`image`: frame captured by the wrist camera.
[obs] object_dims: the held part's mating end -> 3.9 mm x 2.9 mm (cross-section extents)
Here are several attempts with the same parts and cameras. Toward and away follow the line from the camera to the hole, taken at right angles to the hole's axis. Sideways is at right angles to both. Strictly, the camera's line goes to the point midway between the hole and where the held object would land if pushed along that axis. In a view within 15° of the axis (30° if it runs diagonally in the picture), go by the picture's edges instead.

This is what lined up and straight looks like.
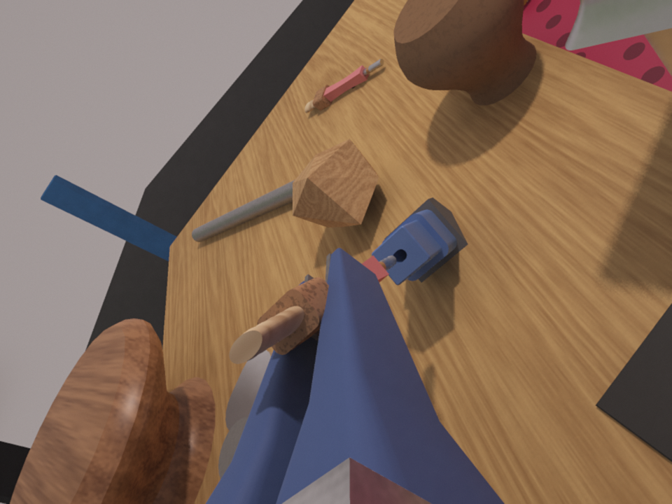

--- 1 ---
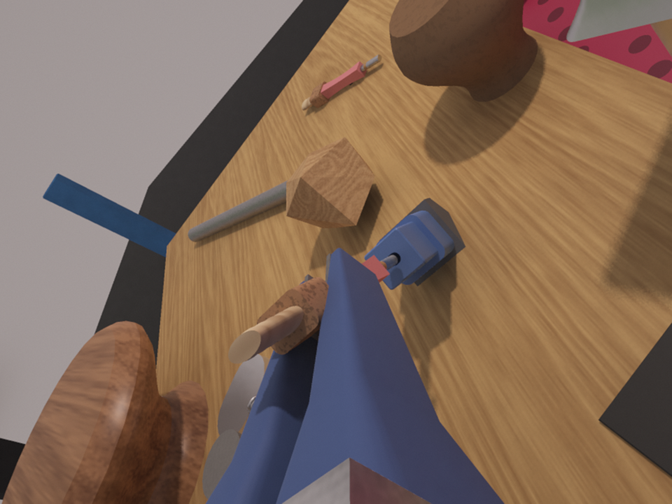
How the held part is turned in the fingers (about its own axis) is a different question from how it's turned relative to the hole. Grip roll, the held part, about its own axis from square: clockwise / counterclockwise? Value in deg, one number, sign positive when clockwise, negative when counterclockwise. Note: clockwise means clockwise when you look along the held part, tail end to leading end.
0.0
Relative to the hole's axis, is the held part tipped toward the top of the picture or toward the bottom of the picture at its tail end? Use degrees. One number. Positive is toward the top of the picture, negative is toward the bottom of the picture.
+0.1
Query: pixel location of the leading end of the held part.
(391, 261)
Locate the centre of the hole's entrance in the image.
(393, 259)

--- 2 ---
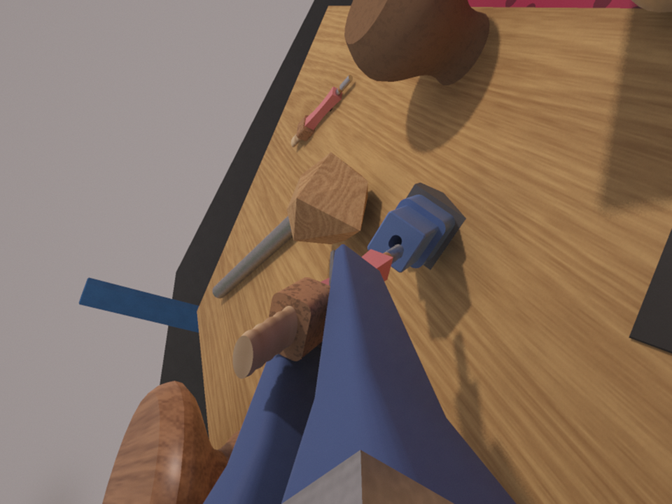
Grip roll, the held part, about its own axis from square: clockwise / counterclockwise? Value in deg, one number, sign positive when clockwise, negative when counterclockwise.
-31.4
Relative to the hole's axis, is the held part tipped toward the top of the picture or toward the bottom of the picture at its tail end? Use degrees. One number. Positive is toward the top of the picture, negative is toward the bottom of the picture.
-1.3
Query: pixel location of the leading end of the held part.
(398, 251)
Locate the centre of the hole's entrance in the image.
(395, 242)

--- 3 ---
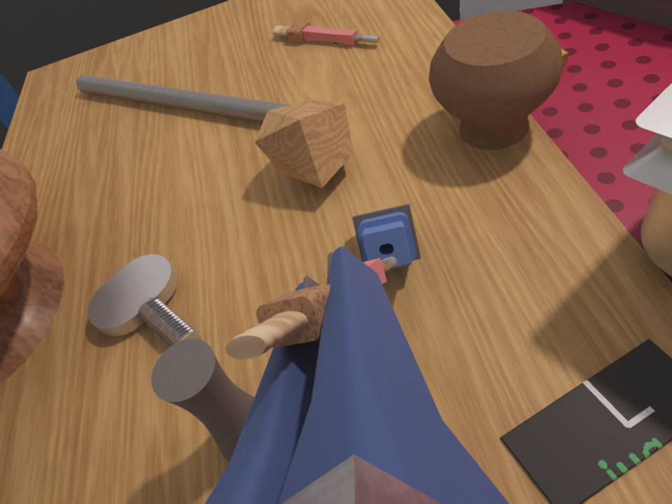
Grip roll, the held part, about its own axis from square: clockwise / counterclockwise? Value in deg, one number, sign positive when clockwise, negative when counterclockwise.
+26.1
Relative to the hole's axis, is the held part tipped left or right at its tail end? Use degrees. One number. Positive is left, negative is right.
+18.5
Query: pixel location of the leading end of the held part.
(390, 261)
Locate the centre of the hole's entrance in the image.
(386, 249)

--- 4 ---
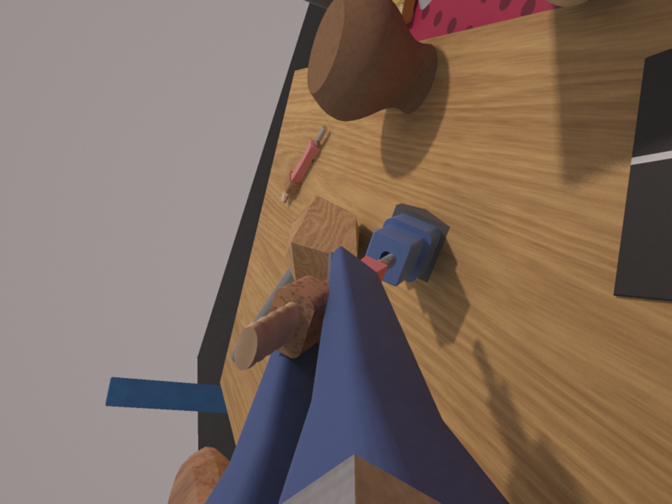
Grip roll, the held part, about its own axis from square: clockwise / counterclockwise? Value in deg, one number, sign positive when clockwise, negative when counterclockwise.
-26.9
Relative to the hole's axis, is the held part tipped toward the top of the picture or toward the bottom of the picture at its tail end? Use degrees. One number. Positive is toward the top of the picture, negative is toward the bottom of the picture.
-0.3
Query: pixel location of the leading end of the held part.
(390, 260)
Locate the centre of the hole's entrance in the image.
(385, 258)

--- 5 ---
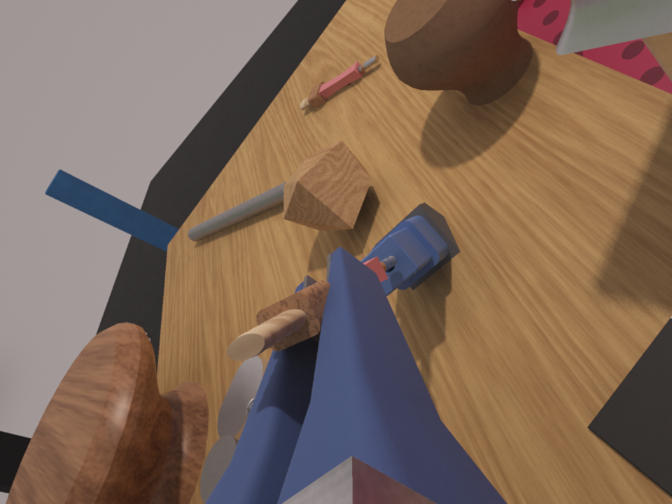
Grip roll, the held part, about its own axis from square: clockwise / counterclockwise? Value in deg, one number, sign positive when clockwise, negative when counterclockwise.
+14.6
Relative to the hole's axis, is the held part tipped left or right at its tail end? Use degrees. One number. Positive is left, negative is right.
-0.6
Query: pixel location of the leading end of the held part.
(390, 261)
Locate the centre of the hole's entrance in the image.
(387, 266)

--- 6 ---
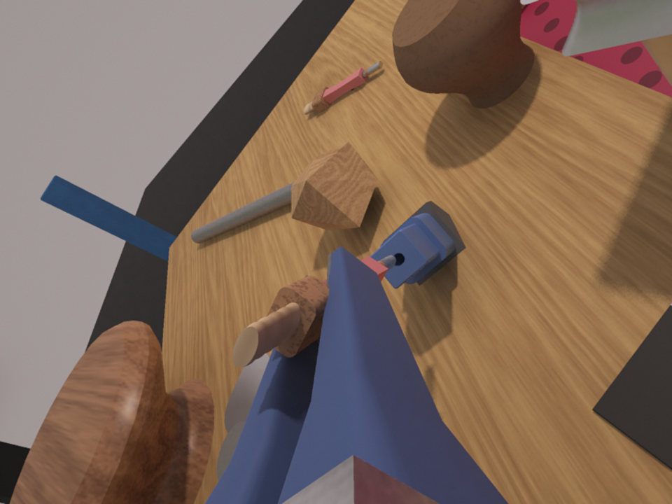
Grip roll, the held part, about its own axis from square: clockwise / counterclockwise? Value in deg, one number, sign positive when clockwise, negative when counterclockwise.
-18.5
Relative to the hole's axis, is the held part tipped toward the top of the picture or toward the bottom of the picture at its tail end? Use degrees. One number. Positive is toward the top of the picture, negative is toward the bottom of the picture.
0.0
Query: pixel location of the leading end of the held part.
(390, 261)
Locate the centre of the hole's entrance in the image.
(397, 259)

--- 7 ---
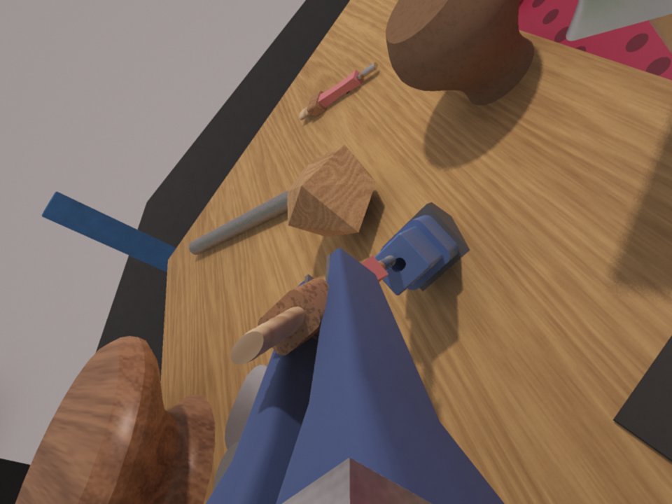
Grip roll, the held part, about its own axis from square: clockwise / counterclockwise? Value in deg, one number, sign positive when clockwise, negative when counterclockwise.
0.0
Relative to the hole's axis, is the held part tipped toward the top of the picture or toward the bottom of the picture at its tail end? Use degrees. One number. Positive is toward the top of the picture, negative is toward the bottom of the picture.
-0.3
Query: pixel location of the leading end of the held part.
(389, 261)
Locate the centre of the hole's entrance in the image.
(398, 265)
